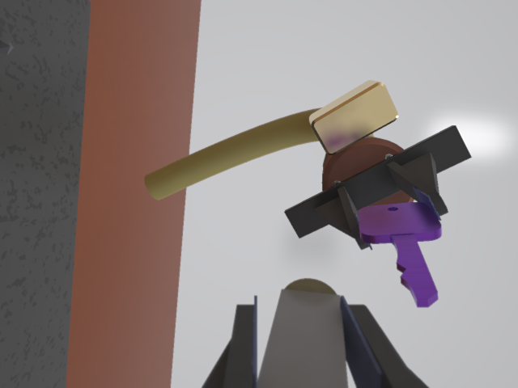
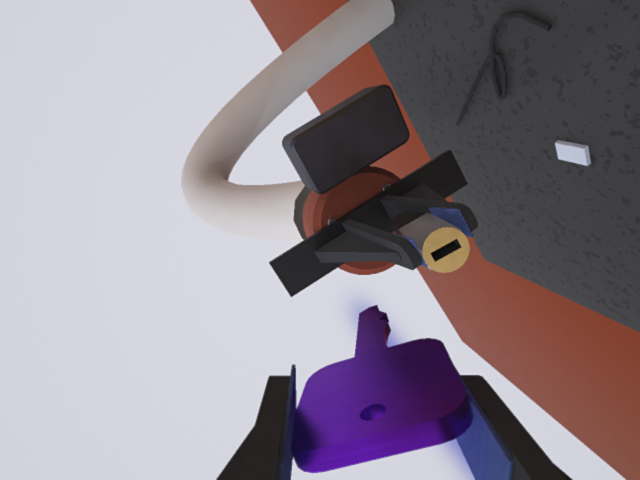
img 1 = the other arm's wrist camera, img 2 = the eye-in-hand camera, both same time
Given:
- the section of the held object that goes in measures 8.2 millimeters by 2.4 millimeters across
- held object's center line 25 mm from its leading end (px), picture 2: (375, 343)
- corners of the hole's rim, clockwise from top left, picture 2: (430, 253), (456, 238), (461, 247), (434, 261)
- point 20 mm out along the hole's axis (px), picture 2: (471, 269)

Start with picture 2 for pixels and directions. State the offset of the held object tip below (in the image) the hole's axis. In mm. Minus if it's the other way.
15.2
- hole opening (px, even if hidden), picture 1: (309, 306)

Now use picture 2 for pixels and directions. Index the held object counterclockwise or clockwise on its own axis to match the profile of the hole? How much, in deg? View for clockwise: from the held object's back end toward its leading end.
10° counterclockwise

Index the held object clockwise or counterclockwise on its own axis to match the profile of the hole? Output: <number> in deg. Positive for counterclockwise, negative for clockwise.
10

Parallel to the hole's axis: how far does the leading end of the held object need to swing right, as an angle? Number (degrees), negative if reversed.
-7

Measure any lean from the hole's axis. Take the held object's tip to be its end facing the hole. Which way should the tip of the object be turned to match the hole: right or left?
Left
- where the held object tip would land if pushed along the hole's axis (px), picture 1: (435, 327)
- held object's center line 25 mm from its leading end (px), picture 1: (405, 251)
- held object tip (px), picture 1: (422, 303)
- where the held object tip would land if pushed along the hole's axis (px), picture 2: (370, 297)
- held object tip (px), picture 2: (374, 309)
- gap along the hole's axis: 9.5 mm
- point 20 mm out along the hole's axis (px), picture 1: (312, 268)
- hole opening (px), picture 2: (445, 250)

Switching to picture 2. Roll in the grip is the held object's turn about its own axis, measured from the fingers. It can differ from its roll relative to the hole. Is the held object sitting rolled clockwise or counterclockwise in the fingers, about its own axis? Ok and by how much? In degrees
20° counterclockwise

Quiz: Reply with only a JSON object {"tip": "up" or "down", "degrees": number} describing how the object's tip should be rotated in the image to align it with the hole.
{"tip": "up", "degrees": 6}

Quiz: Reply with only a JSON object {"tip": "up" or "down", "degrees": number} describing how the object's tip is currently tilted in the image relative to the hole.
{"tip": "down", "degrees": 6}
